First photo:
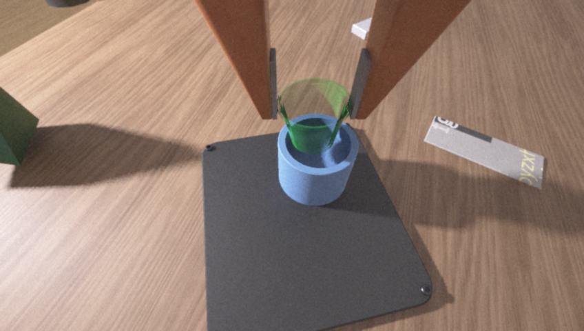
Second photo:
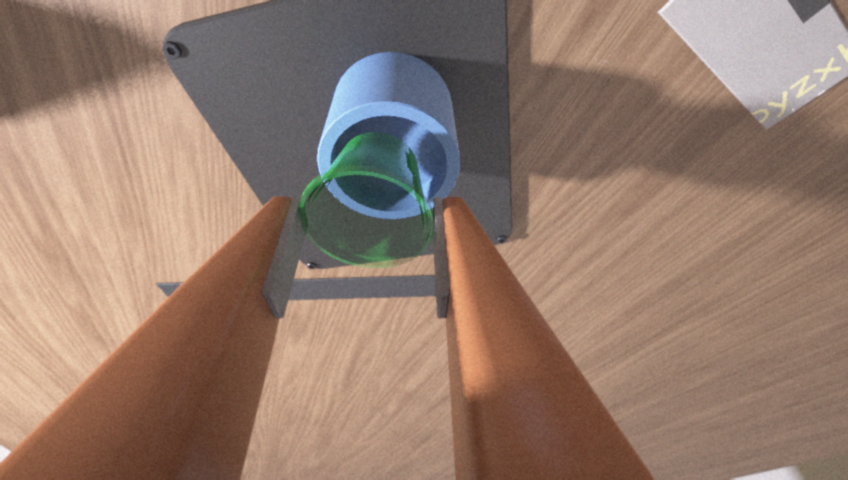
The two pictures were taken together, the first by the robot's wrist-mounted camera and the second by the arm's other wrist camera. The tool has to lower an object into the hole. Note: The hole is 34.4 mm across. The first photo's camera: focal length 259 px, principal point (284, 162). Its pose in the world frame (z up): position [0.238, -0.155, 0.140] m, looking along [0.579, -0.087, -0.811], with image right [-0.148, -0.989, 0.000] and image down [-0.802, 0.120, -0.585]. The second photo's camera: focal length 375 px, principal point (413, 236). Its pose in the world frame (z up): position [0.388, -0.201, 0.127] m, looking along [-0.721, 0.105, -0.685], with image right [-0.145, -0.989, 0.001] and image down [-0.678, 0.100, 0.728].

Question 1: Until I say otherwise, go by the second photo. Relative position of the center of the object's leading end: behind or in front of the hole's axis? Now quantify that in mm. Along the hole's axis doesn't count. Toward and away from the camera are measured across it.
1.4 mm in front

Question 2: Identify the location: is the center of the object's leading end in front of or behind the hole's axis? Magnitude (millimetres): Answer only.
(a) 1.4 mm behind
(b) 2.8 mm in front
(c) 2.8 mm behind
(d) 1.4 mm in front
d

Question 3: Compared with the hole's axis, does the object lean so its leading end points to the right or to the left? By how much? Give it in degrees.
4 deg right

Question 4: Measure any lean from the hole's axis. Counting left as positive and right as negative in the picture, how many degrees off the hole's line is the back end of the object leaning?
4°
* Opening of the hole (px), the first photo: (318, 141)
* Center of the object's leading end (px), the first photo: (312, 137)
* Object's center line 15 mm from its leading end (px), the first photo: (313, 116)
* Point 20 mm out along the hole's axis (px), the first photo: (322, 112)
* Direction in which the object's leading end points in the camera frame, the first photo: [0.07, 0.58, 0.81]
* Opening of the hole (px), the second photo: (389, 168)
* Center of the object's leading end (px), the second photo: (379, 166)
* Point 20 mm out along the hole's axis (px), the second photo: (385, 215)
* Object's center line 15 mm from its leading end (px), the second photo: (372, 200)
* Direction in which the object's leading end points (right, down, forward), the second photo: [0.07, -0.73, 0.68]
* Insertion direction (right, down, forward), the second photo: [0.00, -0.73, 0.69]
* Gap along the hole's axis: 0.9 mm
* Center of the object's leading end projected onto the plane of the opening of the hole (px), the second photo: (379, 164)
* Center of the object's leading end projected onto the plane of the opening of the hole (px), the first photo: (312, 138)

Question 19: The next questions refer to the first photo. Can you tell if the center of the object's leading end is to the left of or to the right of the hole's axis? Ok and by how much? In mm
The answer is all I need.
2.9 mm left

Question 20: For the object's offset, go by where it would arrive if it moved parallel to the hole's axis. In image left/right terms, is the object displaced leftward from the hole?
Yes
